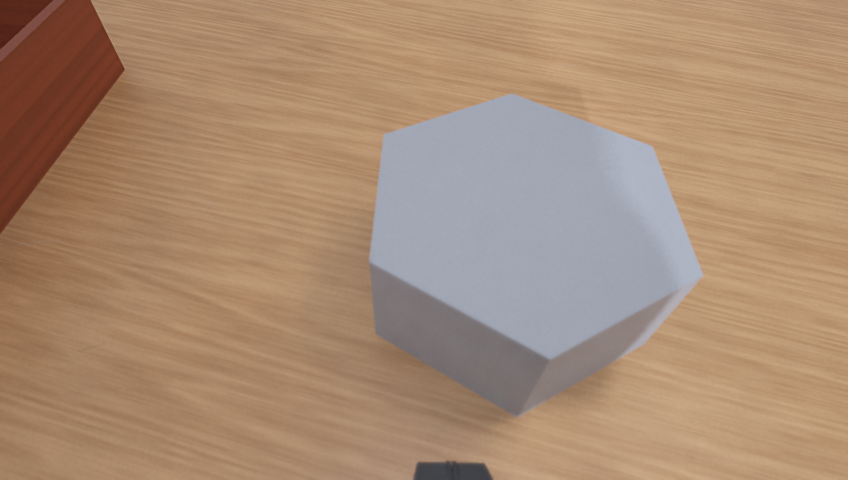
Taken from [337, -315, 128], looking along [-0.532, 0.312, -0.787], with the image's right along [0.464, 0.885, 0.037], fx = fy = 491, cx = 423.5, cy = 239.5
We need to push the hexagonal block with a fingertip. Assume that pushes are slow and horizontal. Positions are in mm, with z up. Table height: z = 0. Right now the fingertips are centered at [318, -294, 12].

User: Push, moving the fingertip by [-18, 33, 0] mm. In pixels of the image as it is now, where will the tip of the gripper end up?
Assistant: [525, 341]

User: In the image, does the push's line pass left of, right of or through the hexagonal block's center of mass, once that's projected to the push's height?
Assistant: Right of it

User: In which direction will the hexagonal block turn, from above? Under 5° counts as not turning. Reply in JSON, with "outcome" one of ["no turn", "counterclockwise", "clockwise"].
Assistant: {"outcome": "counterclockwise"}
